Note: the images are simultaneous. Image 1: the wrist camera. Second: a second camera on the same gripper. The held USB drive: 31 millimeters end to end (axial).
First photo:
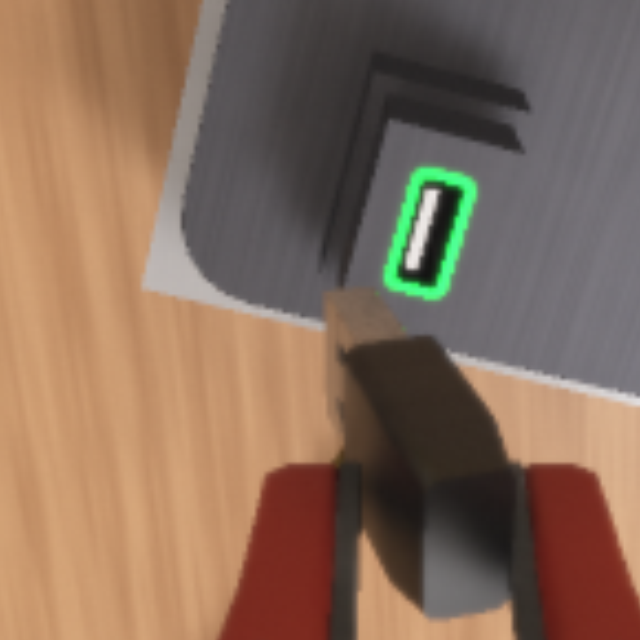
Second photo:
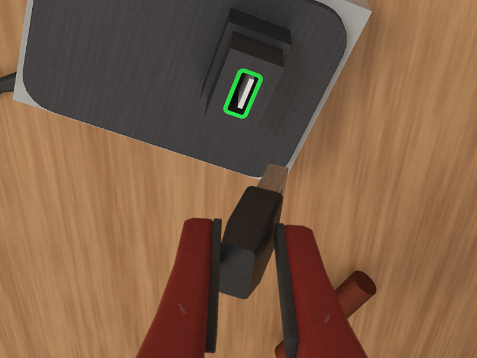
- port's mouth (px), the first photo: (429, 233)
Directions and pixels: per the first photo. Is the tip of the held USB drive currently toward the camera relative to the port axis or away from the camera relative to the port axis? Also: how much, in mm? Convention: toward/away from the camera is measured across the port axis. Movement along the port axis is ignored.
toward, 3 mm
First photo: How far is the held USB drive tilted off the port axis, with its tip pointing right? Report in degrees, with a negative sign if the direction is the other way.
-15
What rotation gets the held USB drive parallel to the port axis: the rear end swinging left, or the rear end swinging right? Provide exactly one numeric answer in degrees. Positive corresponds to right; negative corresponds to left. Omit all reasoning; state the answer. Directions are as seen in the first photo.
-15
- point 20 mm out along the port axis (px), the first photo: (439, 296)
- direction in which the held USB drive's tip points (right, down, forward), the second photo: [0.30, -0.47, 0.83]
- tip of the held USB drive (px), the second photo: (275, 187)
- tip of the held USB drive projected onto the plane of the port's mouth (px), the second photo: (273, 105)
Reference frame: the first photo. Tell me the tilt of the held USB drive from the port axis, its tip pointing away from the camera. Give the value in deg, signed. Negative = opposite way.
-5
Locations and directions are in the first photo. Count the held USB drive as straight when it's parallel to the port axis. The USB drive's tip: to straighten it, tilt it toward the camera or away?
Away, by 5°.
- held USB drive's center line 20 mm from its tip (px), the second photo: (251, 238)
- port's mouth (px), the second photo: (242, 94)
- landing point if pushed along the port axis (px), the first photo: (350, 212)
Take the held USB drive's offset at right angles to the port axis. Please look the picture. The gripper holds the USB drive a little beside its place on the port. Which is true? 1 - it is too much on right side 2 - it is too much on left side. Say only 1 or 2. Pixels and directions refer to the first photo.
2
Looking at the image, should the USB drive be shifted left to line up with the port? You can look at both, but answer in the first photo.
No
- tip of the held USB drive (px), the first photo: (349, 350)
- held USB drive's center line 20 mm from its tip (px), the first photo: (420, 467)
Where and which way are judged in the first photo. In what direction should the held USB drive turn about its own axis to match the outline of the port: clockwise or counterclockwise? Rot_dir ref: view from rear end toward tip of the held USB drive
clockwise
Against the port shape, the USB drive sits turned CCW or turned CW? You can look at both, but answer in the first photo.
CCW
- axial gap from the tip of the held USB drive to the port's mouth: 40 mm
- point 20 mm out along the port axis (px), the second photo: (240, 130)
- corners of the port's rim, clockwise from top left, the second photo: (242, 71), (259, 77), (243, 115), (226, 109)
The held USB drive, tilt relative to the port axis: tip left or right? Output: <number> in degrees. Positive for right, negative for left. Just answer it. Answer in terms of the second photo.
15
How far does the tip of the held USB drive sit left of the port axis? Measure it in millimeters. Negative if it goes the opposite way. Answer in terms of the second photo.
-9
